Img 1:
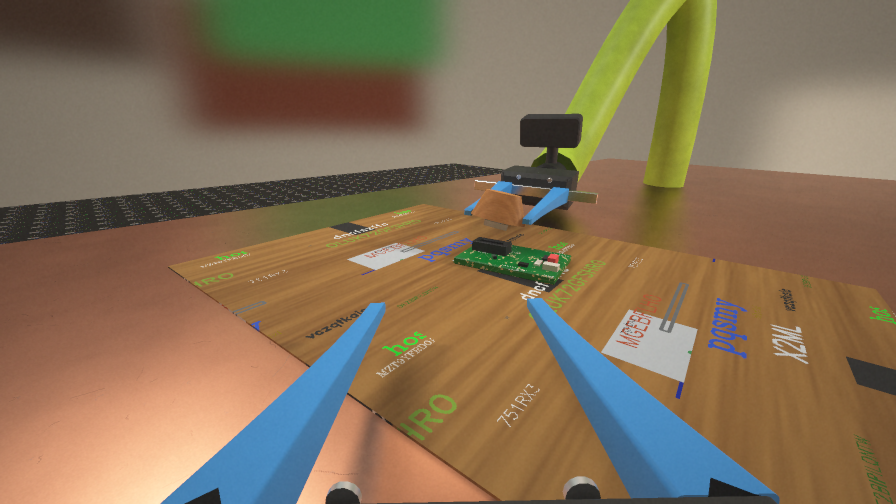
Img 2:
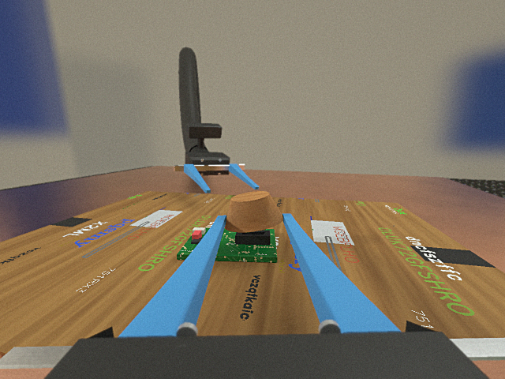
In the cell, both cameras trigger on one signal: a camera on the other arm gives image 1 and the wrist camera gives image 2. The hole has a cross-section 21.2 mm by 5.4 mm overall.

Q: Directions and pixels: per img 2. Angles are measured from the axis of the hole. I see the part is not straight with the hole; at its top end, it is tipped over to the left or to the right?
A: It is tipped to the left.
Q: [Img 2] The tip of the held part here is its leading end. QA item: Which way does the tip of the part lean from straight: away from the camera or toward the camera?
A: The tip leans 8° away from the camera.
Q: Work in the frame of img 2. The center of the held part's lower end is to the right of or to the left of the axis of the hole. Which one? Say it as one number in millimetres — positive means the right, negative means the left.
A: 2
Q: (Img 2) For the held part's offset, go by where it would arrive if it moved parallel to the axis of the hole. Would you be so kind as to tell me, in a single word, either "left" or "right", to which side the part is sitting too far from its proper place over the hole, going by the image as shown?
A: right
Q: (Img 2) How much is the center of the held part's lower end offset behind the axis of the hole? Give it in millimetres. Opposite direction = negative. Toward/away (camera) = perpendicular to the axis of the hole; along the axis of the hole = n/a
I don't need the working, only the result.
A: -13
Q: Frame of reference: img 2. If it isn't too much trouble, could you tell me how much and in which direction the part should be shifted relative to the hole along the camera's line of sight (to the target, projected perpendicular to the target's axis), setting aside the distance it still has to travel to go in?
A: 13 mm away from the camera
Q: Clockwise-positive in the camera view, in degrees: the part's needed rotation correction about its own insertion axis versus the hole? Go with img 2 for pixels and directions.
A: 7°
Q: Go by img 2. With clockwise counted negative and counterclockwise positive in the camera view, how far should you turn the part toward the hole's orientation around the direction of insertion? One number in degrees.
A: -7°
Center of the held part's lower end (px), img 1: (495, 227)
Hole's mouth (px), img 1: (492, 241)
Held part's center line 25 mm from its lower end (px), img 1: (502, 198)
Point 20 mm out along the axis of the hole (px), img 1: (493, 217)
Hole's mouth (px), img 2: (252, 232)
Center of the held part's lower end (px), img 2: (255, 229)
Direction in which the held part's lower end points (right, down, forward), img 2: [0.14, 0.93, 0.34]
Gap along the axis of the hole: 8 mm
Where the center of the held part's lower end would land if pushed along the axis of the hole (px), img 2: (255, 239)
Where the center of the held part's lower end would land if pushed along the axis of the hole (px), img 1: (495, 236)
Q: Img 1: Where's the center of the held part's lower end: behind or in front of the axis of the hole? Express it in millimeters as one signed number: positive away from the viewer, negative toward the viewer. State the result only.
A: 13
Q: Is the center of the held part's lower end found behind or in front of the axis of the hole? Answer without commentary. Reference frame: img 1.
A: Behind
